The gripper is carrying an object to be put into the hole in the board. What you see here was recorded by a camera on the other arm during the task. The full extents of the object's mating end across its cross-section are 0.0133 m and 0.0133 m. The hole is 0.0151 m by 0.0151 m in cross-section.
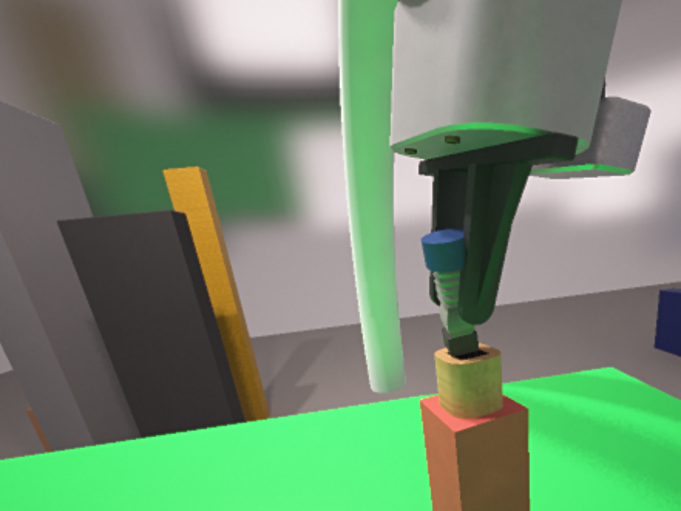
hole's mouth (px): [467, 353]
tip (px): [461, 347]
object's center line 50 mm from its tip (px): [444, 237]
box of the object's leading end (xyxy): [445, 338, 478, 357]
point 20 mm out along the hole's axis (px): [464, 310]
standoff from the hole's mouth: 2.3 mm
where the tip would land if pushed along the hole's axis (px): [461, 352]
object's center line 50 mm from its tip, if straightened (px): [452, 234]

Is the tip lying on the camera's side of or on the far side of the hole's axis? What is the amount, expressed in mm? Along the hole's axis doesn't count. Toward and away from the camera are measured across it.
Can't tell exactly from this view: probably between 4.0 mm to the camera's side and 7.0 mm to the far side. A closer look or another angle would help.

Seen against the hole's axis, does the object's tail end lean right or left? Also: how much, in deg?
left, 3.8 deg

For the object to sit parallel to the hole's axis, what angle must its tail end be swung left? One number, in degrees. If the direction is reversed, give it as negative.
-3.8

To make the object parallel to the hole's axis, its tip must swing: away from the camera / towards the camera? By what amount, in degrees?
towards, 12.4 deg

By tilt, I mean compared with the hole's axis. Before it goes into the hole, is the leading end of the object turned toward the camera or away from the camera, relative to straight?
away

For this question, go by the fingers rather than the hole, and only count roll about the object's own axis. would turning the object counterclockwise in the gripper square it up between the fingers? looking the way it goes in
yes

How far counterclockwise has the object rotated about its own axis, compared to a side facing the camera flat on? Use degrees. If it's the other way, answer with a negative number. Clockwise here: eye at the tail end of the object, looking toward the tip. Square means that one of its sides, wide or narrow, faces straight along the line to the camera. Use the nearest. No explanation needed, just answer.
11.0
